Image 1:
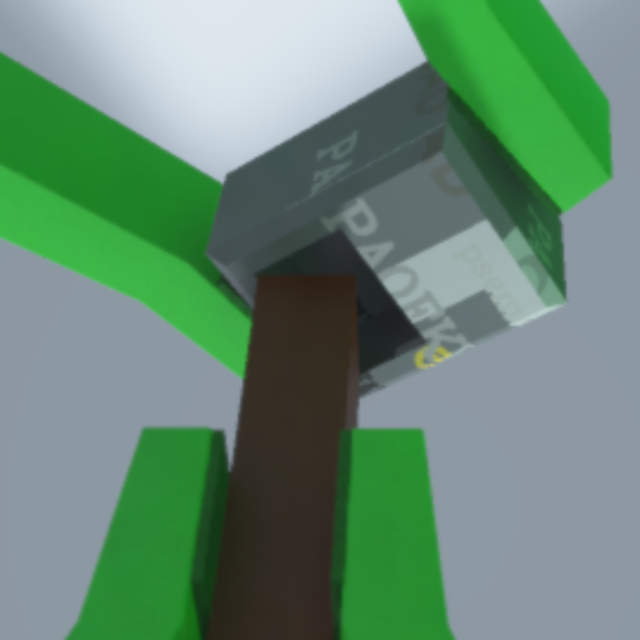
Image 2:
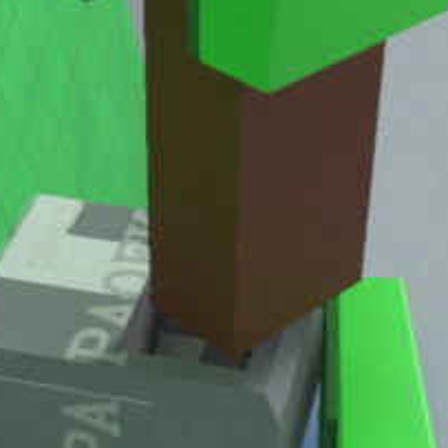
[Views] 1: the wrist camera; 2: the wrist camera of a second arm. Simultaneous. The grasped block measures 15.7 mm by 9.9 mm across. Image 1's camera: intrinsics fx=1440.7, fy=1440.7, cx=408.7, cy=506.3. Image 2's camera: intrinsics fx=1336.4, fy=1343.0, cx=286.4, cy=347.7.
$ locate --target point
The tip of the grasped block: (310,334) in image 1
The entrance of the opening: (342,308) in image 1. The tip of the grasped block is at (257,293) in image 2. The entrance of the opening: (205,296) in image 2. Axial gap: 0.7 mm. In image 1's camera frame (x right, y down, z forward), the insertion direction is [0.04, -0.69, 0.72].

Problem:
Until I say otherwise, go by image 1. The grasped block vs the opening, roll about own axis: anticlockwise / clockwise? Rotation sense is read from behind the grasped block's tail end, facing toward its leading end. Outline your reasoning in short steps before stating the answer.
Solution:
Across its leading end, its midline runs from (263,334) to (357,334)
Matched to the opening, that would run from (272,352) to (349,314)
So it's rolled about 32° clockwise
Answer: clockwise
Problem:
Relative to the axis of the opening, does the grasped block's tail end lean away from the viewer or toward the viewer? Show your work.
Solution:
If it were straight, the grasped block would be seen about 38° from end-on
It's seen about 40° from end-on
Its tail end leans 40 - 38 = 2° away from the viewer, so its leading end points toward the viewer
Answer: away
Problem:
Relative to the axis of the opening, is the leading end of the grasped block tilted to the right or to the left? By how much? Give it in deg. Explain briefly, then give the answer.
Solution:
Leading end at (310,334)
30 mm back along its center line: (290,545)
If it were straight, that would be at (280,534)
The difference has a component of 11.9 px to the right
At about 11.0 px/mm, that's 11.9 / 11.0 = 1.1 mm
Its tail end leans asin(1.1 / 30) = 2° that way, so its leading end points to the left
Answer: left, 2 deg
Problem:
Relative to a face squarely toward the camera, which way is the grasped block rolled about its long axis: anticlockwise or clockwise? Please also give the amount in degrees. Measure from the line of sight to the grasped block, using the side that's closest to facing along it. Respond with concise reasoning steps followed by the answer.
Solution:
Across its leading end, its midline runs from (263,334) to (357,334)
Square to the camera, that would run from (263,329) to (357,338)
So it's rolled about 7° anticlockwise
Answer: anticlockwise, 7 deg
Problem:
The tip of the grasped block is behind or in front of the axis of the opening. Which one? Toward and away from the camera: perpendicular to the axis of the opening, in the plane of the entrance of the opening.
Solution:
behind
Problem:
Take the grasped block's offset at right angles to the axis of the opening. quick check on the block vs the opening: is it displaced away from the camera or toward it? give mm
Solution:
away from the camera, 3.4 mm
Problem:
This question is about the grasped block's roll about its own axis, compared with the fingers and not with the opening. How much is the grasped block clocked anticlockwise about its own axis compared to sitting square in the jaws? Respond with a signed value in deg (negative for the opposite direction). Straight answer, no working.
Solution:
0
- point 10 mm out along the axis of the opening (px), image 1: (334,368)
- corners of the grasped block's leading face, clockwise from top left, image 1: (257,274), (355,274), (359,389), (269,389)
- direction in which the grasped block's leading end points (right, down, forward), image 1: [0.01, -0.73, 0.69]
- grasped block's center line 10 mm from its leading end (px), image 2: (261,192)
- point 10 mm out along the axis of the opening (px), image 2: (204,199)
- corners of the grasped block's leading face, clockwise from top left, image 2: (149,305), (278,234), (361,281), (233,360)
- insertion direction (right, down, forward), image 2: [-0.04, 0.75, 0.66]
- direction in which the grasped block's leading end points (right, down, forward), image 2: [-0.05, 0.78, 0.62]
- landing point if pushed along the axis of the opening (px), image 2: (257,299)
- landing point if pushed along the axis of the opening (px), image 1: (311,330)
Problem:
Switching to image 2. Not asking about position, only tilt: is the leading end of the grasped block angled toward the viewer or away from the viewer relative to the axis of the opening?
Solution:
toward
